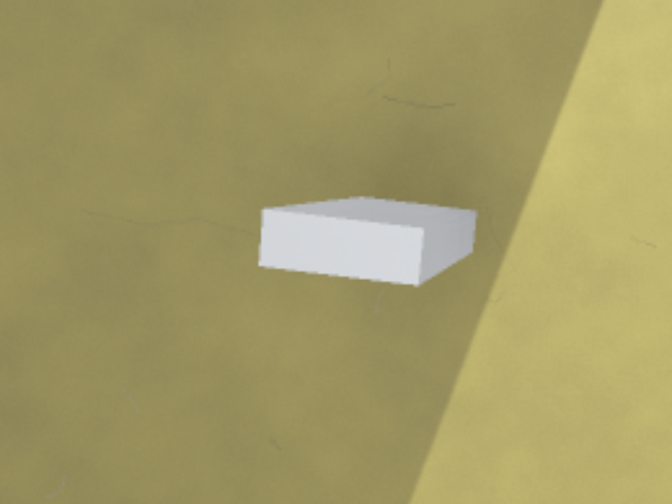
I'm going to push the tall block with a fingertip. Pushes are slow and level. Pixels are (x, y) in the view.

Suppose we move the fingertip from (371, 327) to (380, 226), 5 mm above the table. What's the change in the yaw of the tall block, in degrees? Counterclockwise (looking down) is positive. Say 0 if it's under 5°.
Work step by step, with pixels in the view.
In the view, it goes mostly up.
The center of mass is at (385, 234). Projected to the push's height, it's at (413, 225).
The push's line passes left of the center of mass.
Pushing up, left of the center of mass, turns it clockwise.
Answer: -30
